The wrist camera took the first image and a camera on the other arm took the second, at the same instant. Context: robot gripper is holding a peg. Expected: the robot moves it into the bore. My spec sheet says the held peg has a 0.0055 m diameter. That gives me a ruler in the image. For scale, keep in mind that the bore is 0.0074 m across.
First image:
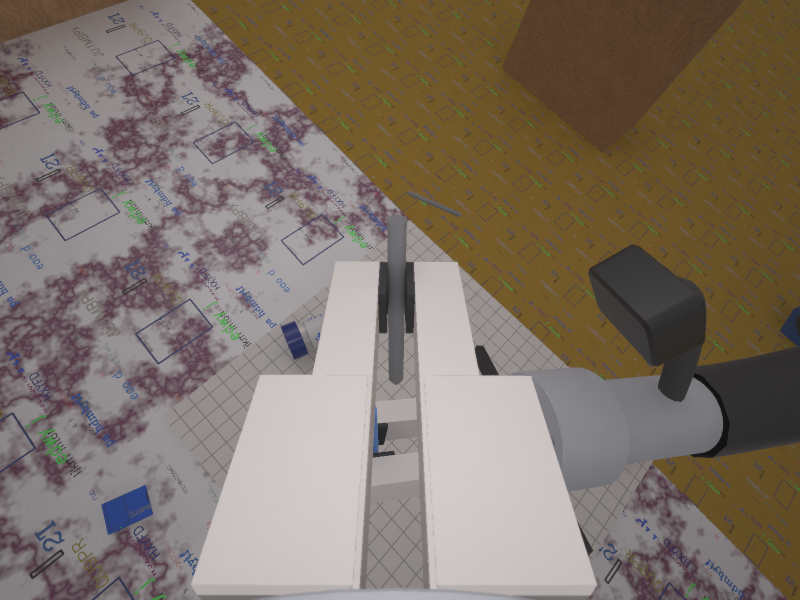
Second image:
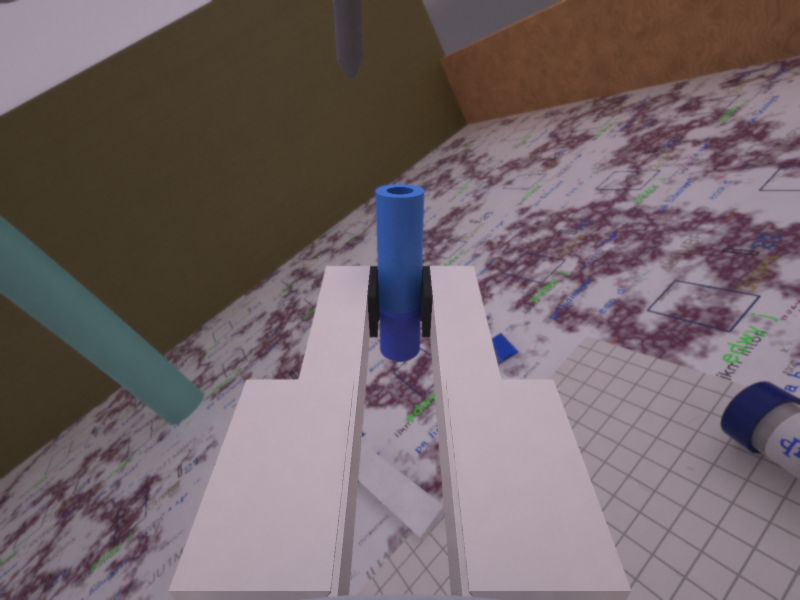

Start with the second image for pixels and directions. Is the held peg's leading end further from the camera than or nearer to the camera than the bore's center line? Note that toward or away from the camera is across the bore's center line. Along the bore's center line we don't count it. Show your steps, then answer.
The second image: tip at (351, 77), bore at (400, 190)
The first image: tip at (396, 383), bore at (361, 410)
Let g be the gap along the axis, d the offset away from the second image's camera, and s the offset to the right in the second image
s ≈ -10.9 mm
In the second image it looks 22.9 mm out along the axis: 0.96 g + 0.27 d + 0.01 s = 22.9
In the first image it looks 13.7 mm across the axis (right is positive): -0.99 d - 0.14 s = 13.7
Solving: g = 27.4 mm, d = -12.3 mm
Answer: Nearer
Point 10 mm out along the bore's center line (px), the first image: (360, 396)
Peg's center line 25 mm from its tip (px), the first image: (396, 336)
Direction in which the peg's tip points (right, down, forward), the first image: [-0.01, 0.77, 0.63]
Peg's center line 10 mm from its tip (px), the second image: (348, 20)
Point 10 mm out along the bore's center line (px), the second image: (400, 151)
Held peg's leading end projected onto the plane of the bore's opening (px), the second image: (357, 205)
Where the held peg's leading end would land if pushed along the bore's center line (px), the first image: (395, 425)

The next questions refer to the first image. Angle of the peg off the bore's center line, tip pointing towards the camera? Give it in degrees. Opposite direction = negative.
0

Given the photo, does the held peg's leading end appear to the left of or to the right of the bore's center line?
Right

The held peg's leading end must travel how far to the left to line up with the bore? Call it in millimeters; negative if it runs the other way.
14.3
